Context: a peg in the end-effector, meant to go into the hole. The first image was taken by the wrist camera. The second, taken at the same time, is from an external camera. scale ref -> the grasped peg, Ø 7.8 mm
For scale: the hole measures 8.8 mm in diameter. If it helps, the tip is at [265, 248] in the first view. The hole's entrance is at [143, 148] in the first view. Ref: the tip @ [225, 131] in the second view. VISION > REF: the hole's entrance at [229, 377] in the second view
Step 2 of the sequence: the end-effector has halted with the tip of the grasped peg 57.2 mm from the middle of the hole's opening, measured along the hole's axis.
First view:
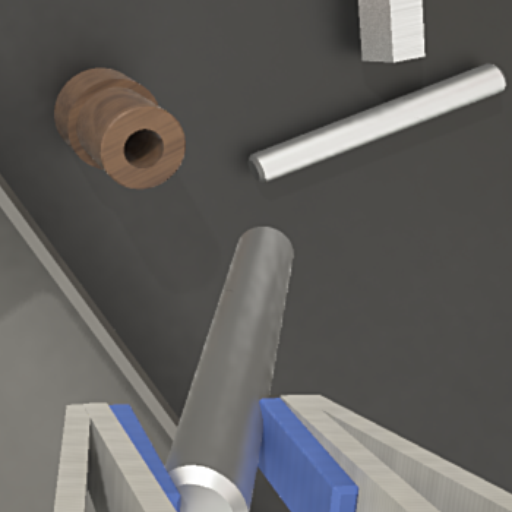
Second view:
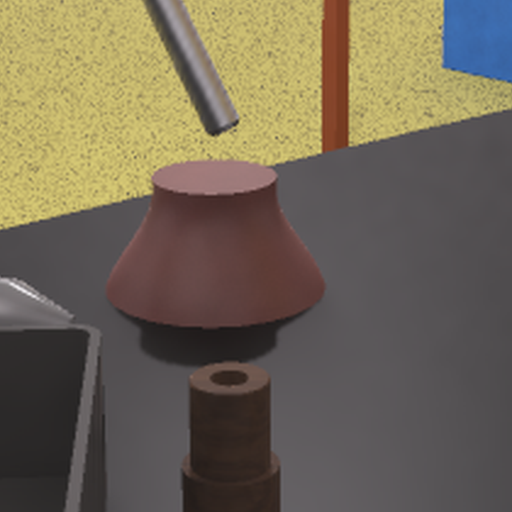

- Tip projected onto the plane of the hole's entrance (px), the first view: [143, 148]
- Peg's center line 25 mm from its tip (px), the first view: [247, 320]
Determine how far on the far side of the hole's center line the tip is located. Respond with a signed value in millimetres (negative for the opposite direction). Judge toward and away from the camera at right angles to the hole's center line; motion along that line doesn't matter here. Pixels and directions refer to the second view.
0.0
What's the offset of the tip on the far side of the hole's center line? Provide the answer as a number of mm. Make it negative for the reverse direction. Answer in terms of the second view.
0.0
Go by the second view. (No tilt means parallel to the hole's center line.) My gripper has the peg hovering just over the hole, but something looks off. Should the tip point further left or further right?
Further left.
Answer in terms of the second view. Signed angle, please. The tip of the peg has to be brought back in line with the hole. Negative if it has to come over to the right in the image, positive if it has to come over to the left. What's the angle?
25°
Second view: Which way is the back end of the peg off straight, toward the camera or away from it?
Away from the camera, by 16°.
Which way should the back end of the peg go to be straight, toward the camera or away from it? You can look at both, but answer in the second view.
Toward the camera, by 16°.
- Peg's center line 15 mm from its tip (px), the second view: [194, 67]
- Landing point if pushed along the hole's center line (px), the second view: [229, 377]
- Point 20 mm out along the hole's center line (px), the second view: [228, 294]
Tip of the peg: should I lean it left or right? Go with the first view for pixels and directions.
Left.
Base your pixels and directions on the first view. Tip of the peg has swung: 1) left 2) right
2
